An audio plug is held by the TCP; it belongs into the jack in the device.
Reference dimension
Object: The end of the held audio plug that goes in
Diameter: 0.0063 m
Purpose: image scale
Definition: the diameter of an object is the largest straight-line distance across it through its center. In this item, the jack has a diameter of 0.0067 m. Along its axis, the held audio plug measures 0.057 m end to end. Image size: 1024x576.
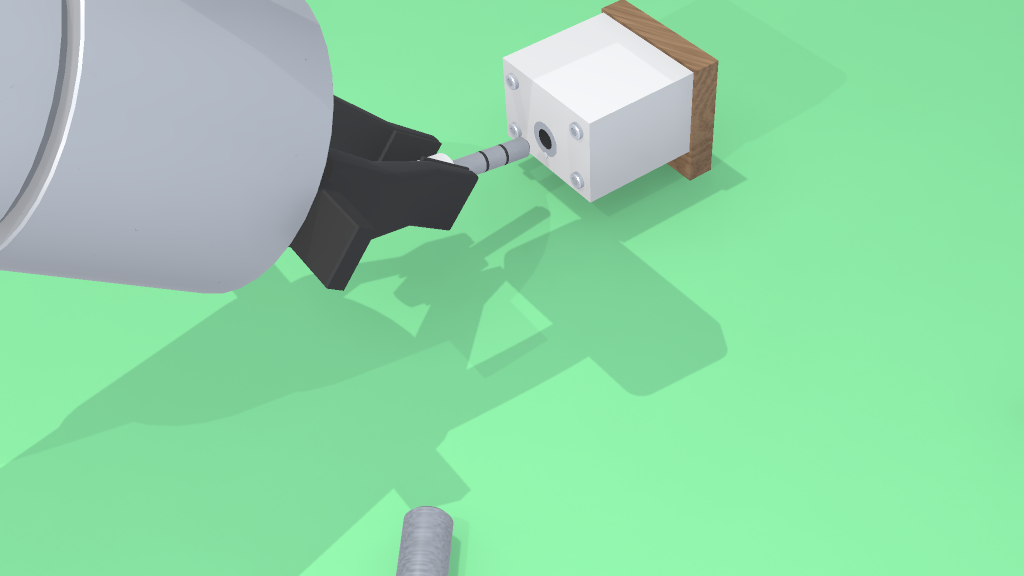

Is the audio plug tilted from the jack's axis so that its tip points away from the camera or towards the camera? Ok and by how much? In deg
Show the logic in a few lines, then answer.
Tip at [525, 146]
20 mm back along its center line: [473, 164]
If it were straight, that would be at [470, 172]
The difference has a component of 4.6 px towards the camera
At about 1.36 px/mm, that's 4.6 / 1.36 = 3.4 mm
Its back end leans asin(3.4 / 20) = 10° that way, so its tip points away from the camera
Final answer: 10° away
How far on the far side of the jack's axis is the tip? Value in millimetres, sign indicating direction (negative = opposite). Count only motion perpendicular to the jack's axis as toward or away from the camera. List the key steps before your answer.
Tip at [525, 146], jack at [545, 139]
Gap along the axis ≈ 7.4 mm
Pushed straight in, it lands at [545, 136]
Its miss has a component of 0.9 px towards the camera
Scale that way ≈ 1.5 px/mm
Offset = 0.9 / 1.5 = 0.6 mm
Final answer: -0.6
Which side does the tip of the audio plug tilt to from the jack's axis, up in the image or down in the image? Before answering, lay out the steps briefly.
Tip at [525, 146]
20 mm back along its center line: [473, 164]
If it were straight, that would be at [470, 172]
The difference has a component of 6.2 px up in the image
At about 3.41 px/mm, that's 6.2 / 3.41 = 1.8 mm
Its back end leans asin(1.8 / 20) = 5° that way, so its tip points down in the image
Final answer: Down
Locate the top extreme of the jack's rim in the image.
[540, 129]
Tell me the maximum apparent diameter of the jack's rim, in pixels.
22
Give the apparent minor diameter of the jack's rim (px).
10
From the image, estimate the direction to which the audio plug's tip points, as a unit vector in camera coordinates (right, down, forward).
[0.77, -0.33, 0.54]
